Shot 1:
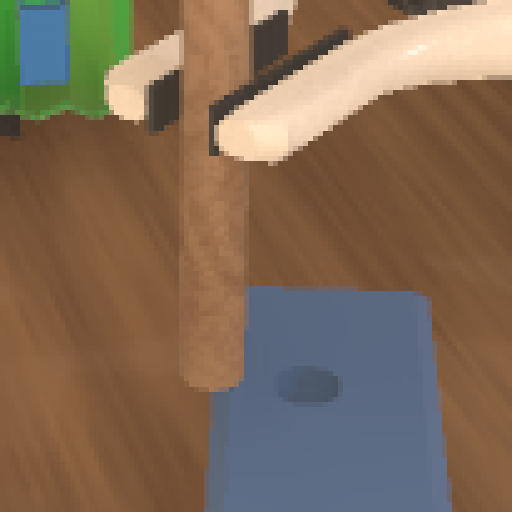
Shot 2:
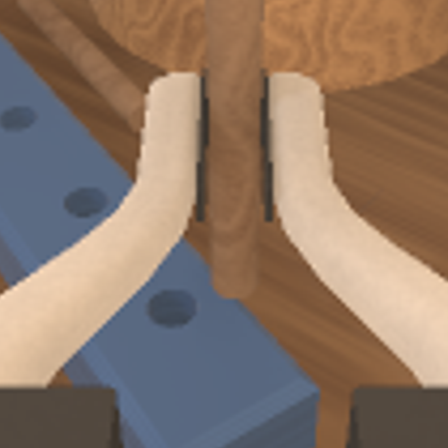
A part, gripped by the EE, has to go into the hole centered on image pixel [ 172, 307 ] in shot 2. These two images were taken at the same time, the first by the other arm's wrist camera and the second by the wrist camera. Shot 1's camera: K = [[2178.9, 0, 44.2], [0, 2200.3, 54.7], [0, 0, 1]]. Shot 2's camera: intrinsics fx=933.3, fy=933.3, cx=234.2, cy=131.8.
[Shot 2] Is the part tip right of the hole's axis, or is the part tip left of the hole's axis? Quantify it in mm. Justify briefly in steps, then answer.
Lower end at (234, 282), hole at (172, 307)
Gap along the axis ≈ 0.3 mm
Pushed straight in, it lands at (234, 284)
Its miss has a component of 63.1 px right
Scale that way ≈ 8.01 px/mm
Offset = 63.1 / 8.01 = 7.9 mm
So: right, 7.9 mm
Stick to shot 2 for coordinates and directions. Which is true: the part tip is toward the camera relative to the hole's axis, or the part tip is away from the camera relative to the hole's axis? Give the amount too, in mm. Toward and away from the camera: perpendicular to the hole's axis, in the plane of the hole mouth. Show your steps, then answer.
Shot 2: lower end at (234, 282), hole at (172, 307)
Shot 1: lower end at (211, 372), hole at (306, 385)
Let g be the gap along the axis, d the offset away from shot 2's camera, and s the offset to the right in shot 2
s ≈ 7.9 mm
In shot 2 it looks 2.6 mm out along the axis: 0.66 g + 0.75 d - 0.04 s = 2.6
In shot 1 it looks 0.7 mm out along the axis: 0.84 g - 0.47 d + 0.27 s = 0.7
Solving: g = 0.3 mm, d = 3.6 mm
So: away, 3.6 mm
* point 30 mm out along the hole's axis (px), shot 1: (317, 80)
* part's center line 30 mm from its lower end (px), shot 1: (215, 69)
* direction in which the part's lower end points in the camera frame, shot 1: [0.02, 0.91, 0.41]
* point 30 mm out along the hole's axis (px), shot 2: (160, 112)
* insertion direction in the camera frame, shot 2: [0.00, 0.79, 0.61]
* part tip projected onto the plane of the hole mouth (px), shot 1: (211, 375)
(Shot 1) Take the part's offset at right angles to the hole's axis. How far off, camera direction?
1.0 mm too far from the camera.
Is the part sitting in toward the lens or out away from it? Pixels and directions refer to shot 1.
out
